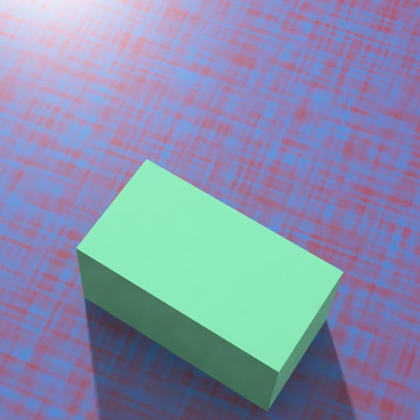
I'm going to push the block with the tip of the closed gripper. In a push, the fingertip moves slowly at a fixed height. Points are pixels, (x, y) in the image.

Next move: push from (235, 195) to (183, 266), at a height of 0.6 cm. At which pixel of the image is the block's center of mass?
(206, 285)

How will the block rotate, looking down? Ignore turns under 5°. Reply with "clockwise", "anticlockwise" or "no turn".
anticlockwise
